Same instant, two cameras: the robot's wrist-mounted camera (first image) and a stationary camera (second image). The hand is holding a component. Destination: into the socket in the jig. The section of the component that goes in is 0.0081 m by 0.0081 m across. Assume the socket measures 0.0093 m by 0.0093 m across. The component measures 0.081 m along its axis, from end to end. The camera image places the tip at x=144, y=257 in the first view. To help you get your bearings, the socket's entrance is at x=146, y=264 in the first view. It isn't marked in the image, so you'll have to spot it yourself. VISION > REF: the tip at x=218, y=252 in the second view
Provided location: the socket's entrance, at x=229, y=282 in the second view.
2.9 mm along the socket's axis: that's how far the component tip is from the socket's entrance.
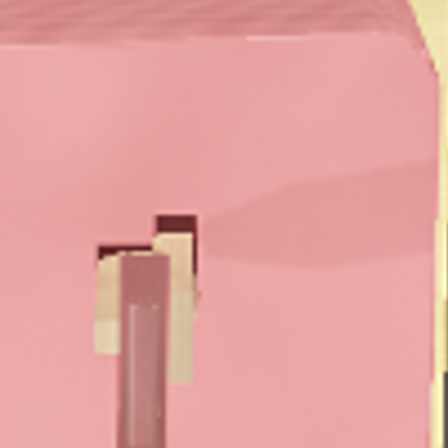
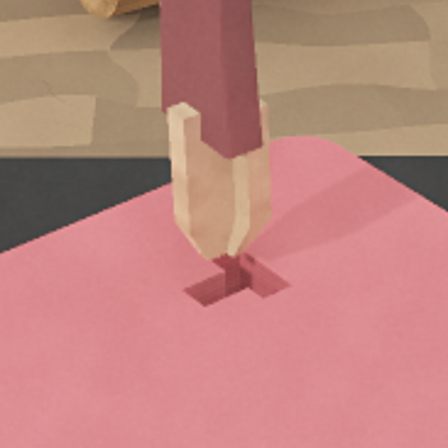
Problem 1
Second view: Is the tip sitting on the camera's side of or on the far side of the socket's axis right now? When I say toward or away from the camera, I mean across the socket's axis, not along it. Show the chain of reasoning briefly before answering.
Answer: The second view: tip at x=218, y=252, socket at x=229, y=282
The first view: tip at x=144, y=257, socket at x=146, y=264
Let g be the gap along the axis, d the offset away from the second view's camera, and s the offset to the right in the second view
s ≈ -1.1 mm
In the second view it looks 3.2 mm out along the axis: 0.83 g + 0.56 d = 3.2
In the first view it looks -0.6 mm out along the axis: 0.36 g - 0.79 d + 0.49 s = -0.6
Solving: g = 2.9 mm, d = 1.4 mm
Answer: Far side
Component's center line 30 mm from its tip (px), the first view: x=142, y=399
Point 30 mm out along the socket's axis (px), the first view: x=144, y=404
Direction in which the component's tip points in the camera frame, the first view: [0.01, -0.46, 0.89]
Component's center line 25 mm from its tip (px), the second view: x=206, y=35
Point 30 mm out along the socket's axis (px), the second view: x=217, y=22
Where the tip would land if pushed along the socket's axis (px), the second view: x=219, y=275
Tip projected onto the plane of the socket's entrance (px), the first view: x=145, y=246
